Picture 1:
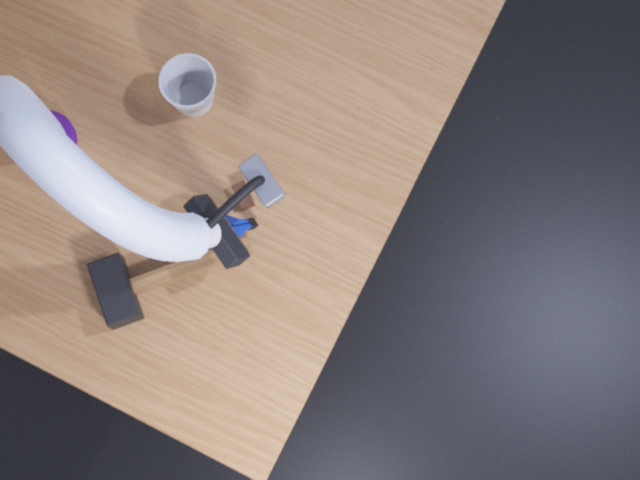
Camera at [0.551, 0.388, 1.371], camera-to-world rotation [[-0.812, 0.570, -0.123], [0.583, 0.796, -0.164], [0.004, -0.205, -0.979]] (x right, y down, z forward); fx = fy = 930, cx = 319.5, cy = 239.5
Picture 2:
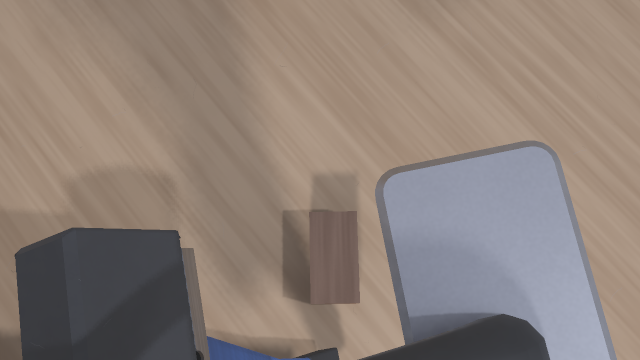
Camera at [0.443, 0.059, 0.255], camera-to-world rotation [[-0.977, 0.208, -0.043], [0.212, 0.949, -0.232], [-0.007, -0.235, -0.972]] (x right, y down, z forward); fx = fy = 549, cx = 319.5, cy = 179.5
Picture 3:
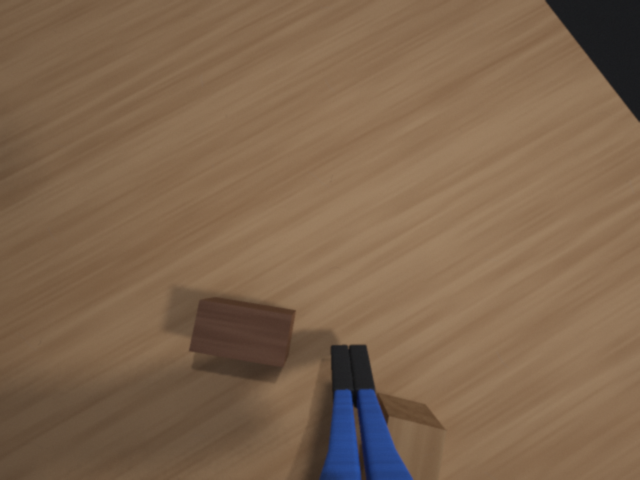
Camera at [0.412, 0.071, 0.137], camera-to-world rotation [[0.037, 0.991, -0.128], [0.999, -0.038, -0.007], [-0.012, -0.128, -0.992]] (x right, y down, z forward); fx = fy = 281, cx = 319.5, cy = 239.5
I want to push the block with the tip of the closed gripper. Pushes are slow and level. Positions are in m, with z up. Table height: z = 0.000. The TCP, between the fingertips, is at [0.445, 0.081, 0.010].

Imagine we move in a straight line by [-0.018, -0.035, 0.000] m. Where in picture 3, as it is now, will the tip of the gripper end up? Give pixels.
[267, 314]

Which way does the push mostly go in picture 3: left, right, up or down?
left

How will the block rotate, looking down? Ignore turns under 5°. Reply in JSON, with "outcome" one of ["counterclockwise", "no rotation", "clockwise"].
{"outcome": "counterclockwise"}
